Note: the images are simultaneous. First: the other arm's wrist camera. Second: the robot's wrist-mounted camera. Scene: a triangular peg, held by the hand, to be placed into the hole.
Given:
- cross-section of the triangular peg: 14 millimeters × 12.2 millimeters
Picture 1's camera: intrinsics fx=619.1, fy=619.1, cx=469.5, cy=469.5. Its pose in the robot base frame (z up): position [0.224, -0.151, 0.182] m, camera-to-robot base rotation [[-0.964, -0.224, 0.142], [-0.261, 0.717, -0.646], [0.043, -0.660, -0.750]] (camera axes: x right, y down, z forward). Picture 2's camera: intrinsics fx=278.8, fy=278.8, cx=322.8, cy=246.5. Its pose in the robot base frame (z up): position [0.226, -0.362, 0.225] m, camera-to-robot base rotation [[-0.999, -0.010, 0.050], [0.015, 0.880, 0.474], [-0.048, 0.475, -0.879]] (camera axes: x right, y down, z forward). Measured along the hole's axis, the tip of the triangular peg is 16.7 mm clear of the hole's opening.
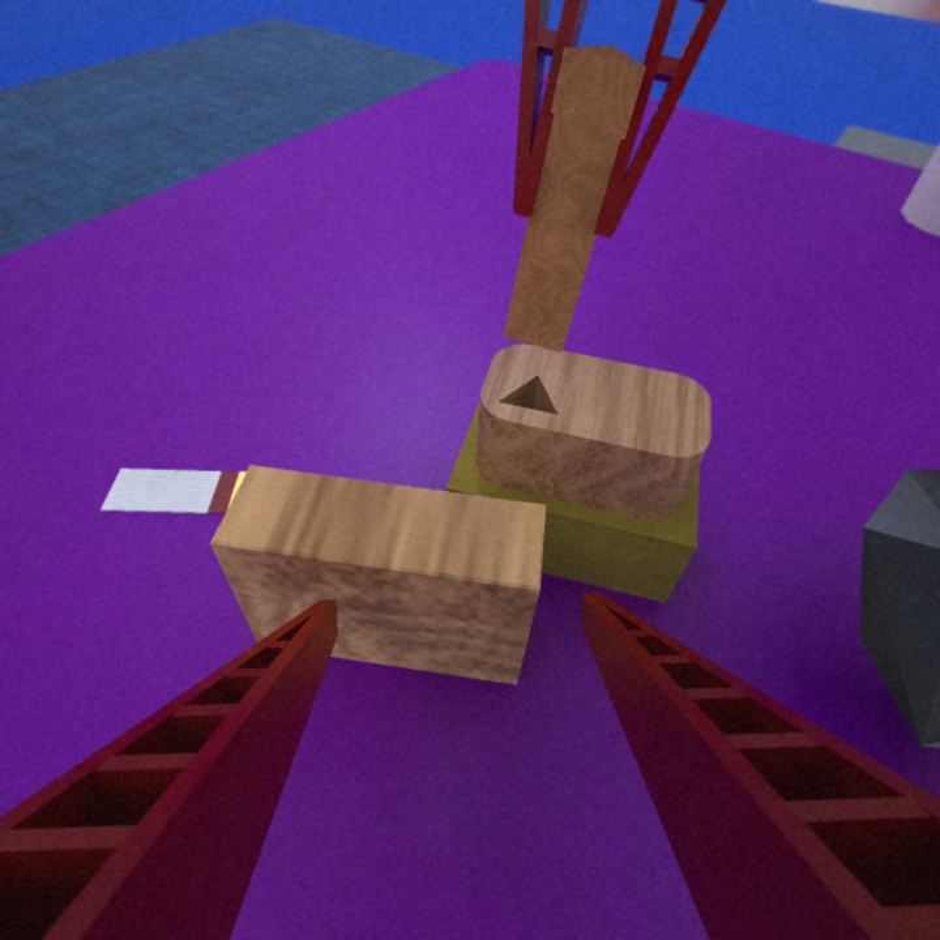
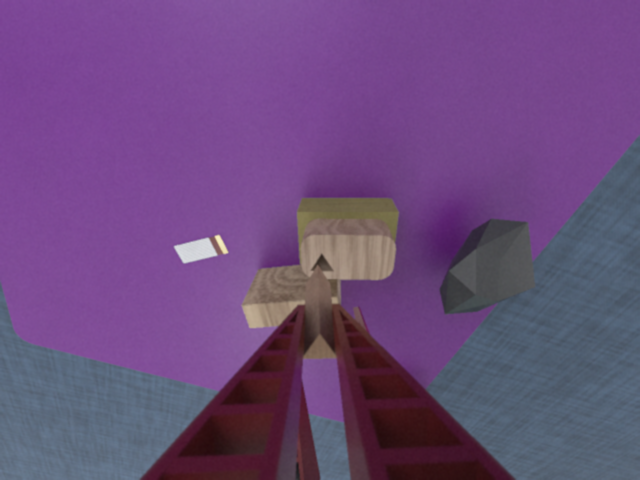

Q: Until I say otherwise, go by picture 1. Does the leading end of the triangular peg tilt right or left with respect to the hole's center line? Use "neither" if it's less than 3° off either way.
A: Left
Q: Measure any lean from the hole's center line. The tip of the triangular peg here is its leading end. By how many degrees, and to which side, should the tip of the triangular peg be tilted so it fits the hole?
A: 5° to the right
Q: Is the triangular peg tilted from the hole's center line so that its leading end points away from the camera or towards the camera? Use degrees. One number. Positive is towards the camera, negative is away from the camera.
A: 5
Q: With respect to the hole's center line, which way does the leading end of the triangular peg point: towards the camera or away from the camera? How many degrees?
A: 5° towards
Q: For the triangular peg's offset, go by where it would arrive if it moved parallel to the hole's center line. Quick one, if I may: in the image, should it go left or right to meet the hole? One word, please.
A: right
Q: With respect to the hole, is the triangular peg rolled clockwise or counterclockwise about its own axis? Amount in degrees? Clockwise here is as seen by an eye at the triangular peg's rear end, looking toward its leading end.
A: 1° clockwise
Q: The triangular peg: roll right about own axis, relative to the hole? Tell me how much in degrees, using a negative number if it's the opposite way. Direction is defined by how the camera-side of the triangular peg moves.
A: -1
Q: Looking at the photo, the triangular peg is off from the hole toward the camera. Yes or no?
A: No
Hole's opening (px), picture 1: (531, 396)
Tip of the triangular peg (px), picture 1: (535, 336)
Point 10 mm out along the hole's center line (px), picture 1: (536, 365)
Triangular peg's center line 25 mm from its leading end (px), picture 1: (561, 233)
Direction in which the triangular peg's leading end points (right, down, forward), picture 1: [-0.14, 0.70, 0.70]
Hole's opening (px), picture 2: (322, 265)
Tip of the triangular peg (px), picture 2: (317, 277)
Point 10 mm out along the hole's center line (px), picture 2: (321, 274)
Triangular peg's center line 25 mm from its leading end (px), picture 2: (318, 302)
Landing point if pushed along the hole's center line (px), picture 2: (319, 262)
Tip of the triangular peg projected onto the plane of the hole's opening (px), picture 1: (527, 389)
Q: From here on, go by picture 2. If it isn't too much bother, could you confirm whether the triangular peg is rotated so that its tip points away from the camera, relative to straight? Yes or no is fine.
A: Yes
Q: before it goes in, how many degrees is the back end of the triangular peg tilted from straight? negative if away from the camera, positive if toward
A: +6°
